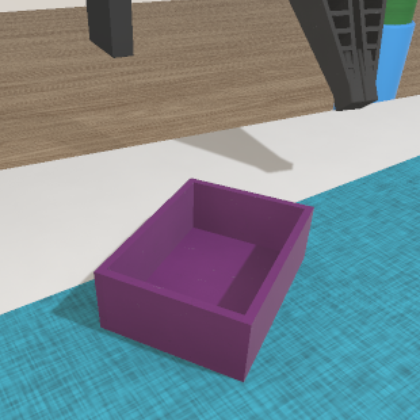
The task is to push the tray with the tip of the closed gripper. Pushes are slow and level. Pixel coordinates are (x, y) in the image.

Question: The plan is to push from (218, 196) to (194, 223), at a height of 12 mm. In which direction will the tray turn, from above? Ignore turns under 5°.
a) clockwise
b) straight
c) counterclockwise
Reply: c
